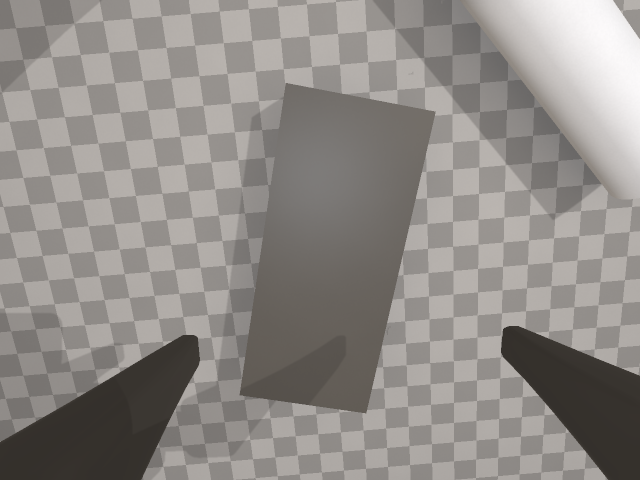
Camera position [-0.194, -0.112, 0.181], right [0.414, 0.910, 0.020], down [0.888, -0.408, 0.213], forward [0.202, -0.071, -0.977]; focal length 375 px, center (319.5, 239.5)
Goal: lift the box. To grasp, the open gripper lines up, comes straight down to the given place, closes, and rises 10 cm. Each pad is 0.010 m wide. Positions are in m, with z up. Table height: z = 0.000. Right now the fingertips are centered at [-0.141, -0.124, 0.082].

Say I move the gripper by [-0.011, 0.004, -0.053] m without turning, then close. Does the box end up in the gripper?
No.

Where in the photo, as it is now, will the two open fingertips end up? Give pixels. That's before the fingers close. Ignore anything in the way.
[232, 261] and [441, 256]

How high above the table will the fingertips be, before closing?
0.029 m
